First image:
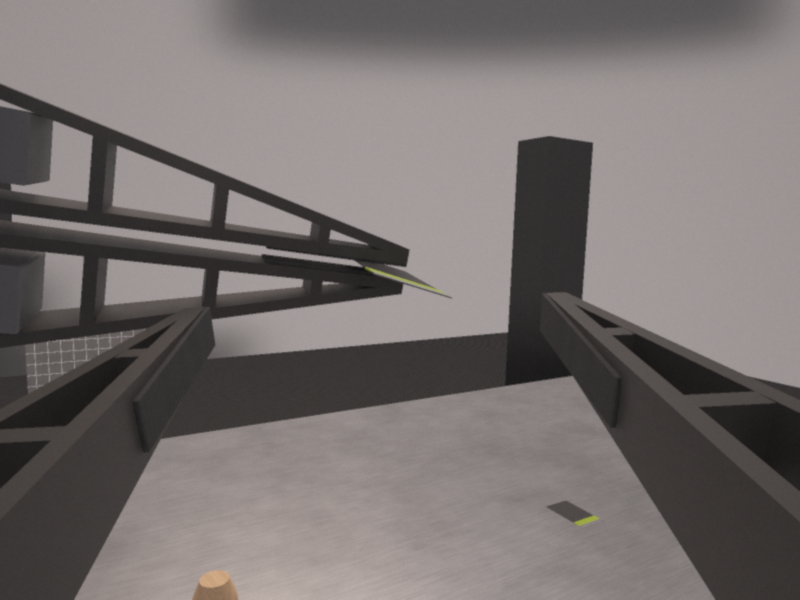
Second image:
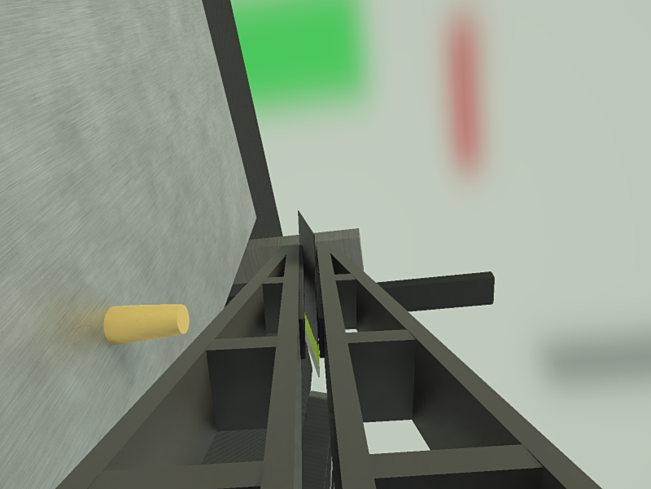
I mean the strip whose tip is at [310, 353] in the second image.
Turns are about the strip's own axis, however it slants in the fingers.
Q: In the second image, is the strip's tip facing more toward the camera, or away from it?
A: away

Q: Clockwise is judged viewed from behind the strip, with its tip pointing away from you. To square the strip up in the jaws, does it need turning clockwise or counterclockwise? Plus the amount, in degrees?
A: 9.6° clockwise
